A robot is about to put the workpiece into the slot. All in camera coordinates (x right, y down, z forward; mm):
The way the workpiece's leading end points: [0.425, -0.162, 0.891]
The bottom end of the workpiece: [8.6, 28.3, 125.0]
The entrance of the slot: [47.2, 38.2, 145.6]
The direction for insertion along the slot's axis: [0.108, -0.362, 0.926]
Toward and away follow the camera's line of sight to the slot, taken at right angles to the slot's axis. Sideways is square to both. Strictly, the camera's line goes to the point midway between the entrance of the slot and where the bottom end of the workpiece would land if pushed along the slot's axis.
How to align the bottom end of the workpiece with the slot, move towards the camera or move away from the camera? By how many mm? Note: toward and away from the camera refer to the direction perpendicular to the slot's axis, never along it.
Away, 23.3 mm

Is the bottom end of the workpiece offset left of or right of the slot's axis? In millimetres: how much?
Left, 32.8 mm

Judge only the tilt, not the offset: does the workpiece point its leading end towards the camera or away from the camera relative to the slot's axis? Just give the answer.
Away

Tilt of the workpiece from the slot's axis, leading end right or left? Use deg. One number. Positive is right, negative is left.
17
